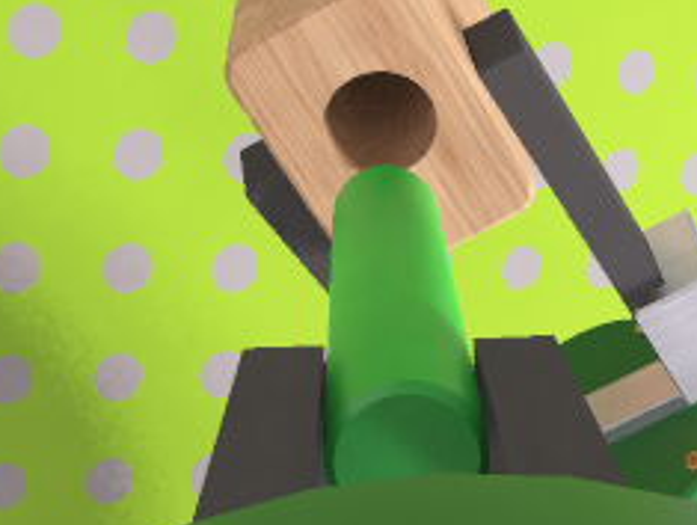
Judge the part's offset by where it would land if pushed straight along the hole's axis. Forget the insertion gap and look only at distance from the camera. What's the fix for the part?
Move it toward the camera.
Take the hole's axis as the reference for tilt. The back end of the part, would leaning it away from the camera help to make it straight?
Yes
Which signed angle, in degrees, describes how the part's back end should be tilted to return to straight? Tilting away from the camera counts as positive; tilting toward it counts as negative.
+13.1°
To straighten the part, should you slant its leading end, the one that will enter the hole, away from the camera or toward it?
toward
